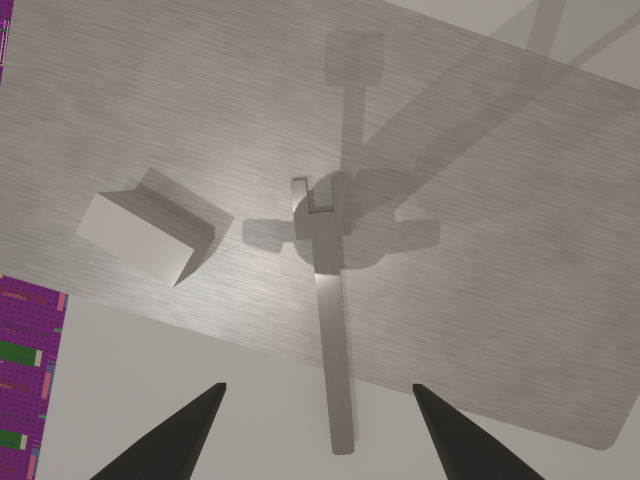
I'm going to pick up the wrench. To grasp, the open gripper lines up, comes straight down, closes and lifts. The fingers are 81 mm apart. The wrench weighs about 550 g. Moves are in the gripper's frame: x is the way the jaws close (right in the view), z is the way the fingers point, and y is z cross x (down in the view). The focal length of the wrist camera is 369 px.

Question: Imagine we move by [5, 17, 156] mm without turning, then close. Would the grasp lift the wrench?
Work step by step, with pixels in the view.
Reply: Open fingertips: [278, 303] and [373, 303]
Their height above the table: 5 mm
Way in: clear.
The fingers overlap it by 7 mm from their tips.
Width at the pads: 20 mm
Once gripped, the pads press on it about 5° from head-on.
Weight: about 550 g
Center of mass: [330, 310], 6 mm horizontally from the middle of where it's gripped
The pads can hold that.
Answer: Yes

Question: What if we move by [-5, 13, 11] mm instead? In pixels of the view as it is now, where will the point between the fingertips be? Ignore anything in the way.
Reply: [308, 398]

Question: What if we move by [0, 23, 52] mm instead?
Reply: [319, 373]

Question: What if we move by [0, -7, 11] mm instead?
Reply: [319, 360]

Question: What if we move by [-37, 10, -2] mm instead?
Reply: [233, 410]
